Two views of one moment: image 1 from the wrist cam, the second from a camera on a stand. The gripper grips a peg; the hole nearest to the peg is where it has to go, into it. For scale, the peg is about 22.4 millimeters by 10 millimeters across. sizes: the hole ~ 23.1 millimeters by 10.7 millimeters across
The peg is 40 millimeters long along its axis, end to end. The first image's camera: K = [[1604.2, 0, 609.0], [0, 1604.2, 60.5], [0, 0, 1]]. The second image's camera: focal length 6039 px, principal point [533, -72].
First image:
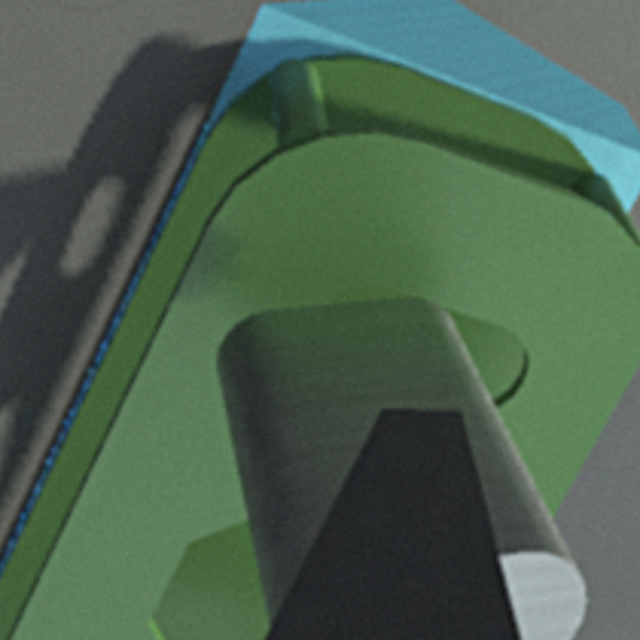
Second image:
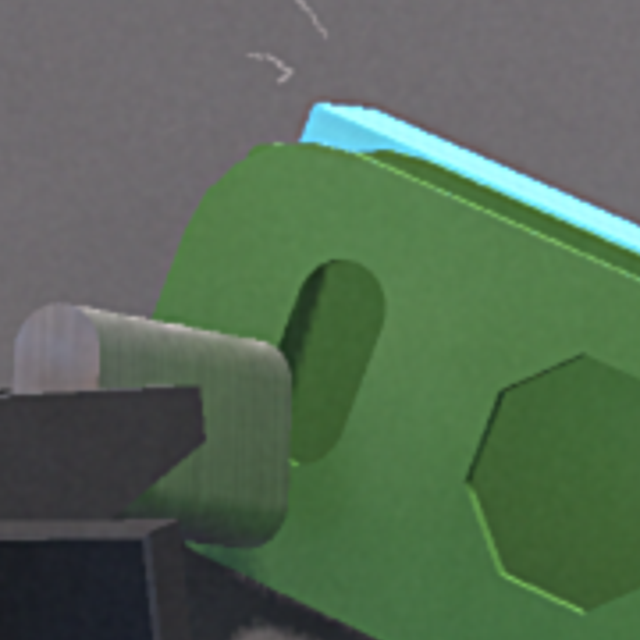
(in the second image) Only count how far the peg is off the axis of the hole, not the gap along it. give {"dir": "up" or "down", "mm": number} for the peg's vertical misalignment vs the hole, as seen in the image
{"dir": "down", "mm": 8.9}
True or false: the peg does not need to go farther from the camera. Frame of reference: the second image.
True
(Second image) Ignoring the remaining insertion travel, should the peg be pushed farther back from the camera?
No.
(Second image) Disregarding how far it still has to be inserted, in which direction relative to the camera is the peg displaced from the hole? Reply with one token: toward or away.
away
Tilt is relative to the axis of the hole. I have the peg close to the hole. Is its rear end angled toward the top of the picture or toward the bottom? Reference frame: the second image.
Top
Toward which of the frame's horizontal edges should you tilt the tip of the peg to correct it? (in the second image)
Toward the top edge
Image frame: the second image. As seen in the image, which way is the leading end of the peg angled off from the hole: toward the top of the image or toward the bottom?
bottom
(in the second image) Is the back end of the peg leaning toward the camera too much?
No
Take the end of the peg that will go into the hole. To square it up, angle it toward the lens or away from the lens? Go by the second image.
Away from the lens
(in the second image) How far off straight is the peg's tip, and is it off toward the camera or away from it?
3°, toward the camera
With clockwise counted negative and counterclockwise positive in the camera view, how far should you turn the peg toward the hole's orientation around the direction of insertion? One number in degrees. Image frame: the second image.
-24°
